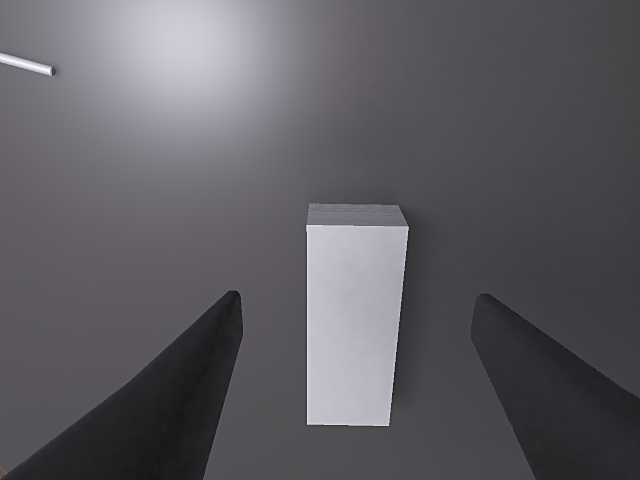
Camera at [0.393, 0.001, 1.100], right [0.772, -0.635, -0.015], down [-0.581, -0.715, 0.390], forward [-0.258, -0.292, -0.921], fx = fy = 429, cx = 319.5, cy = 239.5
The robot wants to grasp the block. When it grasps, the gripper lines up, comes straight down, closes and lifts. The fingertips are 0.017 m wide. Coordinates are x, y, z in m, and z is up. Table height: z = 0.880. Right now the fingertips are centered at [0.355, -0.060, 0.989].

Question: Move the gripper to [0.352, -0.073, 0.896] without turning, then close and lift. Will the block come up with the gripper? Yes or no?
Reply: Yes

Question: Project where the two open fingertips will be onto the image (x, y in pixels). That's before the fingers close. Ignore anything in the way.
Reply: [286, 233] and [423, 234]

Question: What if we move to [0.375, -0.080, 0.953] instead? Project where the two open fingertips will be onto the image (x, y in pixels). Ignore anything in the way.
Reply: [332, 266] and [517, 268]

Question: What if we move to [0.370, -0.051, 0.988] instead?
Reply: [256, 263] and [498, 266]

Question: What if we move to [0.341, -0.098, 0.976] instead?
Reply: [291, 382] and [483, 385]

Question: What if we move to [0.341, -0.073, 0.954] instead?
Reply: [254, 305] and [431, 307]

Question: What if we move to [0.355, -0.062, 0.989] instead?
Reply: [245, 315] and [476, 318]

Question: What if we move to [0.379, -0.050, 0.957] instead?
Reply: [286, 206] and [487, 208]

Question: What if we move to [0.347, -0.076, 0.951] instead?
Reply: [272, 298] and [447, 301]

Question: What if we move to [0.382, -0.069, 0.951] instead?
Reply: [326, 234] and [514, 236]
